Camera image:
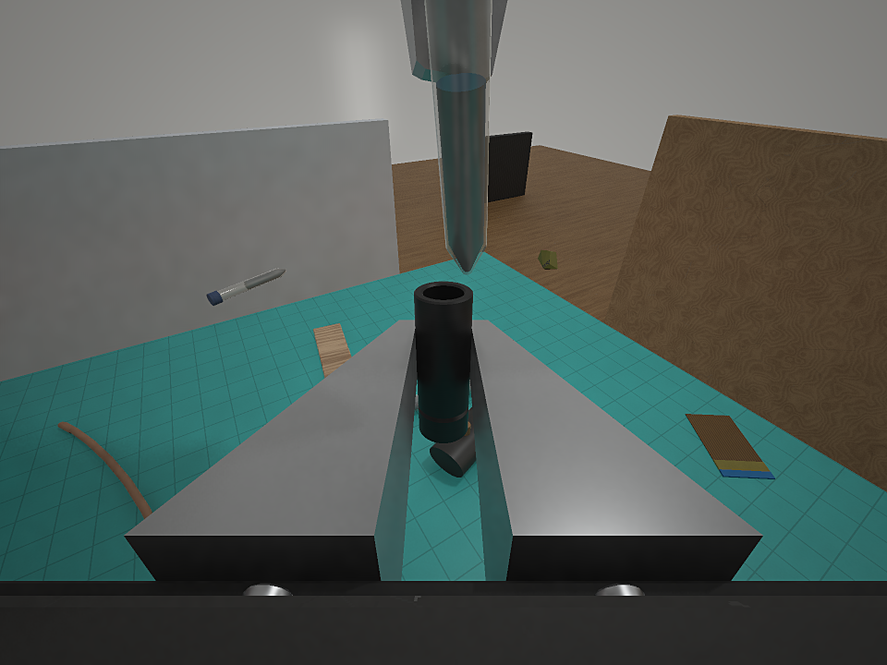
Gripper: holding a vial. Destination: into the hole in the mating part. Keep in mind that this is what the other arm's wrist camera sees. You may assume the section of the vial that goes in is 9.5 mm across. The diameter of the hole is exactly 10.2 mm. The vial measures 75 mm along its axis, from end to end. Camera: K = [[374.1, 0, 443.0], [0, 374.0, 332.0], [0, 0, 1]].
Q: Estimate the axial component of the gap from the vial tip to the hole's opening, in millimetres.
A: 4 mm
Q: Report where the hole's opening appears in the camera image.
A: (443, 291)
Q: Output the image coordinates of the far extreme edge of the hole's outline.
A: (444, 283)
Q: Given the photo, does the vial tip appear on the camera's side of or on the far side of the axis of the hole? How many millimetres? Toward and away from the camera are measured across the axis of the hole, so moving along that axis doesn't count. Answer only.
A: Far side, 3 mm
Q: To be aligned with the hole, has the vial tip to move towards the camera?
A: Yes
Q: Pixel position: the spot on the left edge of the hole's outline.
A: (422, 290)
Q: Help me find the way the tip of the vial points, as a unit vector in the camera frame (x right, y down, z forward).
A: [0.07, 0.62, 0.78]
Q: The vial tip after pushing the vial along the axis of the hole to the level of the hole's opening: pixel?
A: (466, 286)
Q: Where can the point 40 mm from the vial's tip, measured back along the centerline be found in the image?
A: (461, 91)
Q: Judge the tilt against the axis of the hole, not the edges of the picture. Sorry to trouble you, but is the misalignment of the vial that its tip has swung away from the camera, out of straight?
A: Yes
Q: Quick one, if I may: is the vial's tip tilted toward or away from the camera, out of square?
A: Away
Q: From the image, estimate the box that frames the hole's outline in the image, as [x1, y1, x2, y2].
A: [422, 283, 464, 299]
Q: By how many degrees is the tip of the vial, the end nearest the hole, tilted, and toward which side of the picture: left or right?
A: 3.4° to the right
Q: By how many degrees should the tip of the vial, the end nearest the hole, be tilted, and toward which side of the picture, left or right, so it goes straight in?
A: 3.4° to the left
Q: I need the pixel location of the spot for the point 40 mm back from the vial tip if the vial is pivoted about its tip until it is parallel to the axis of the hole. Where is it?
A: (472, 78)
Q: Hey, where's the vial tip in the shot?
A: (467, 271)
